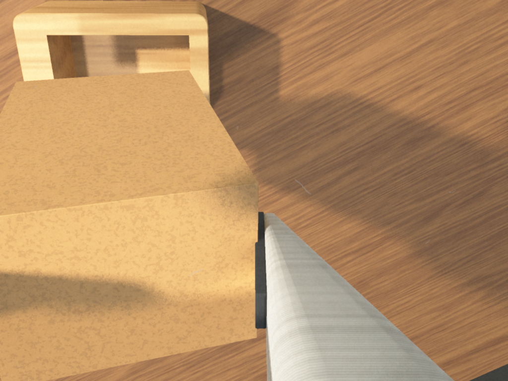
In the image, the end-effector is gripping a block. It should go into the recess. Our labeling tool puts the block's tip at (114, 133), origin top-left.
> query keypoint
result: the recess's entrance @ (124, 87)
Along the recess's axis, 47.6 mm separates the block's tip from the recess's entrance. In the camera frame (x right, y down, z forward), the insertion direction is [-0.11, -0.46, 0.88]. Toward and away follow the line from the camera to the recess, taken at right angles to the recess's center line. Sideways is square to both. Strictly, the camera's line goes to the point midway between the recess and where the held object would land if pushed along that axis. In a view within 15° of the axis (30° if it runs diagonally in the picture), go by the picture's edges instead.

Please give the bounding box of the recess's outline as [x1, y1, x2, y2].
[46, 35, 193, 136]

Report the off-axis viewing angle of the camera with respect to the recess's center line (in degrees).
17

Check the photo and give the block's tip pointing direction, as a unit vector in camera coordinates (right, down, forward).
[-0.27, -0.46, 0.84]

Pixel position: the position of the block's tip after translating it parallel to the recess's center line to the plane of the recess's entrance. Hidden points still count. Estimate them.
(130, 93)

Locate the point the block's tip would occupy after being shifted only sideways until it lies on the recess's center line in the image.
(105, 126)

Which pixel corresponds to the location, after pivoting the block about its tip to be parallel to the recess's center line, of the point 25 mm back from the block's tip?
(101, 164)

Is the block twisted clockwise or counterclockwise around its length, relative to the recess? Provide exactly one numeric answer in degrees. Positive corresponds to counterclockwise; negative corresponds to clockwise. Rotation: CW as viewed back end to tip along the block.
1

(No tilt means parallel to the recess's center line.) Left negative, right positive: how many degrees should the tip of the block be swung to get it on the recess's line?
9°

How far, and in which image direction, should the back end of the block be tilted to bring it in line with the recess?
9° to the left

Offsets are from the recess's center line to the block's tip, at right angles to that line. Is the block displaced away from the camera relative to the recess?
Yes

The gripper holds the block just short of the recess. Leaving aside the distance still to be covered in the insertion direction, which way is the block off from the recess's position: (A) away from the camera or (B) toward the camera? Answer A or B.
A
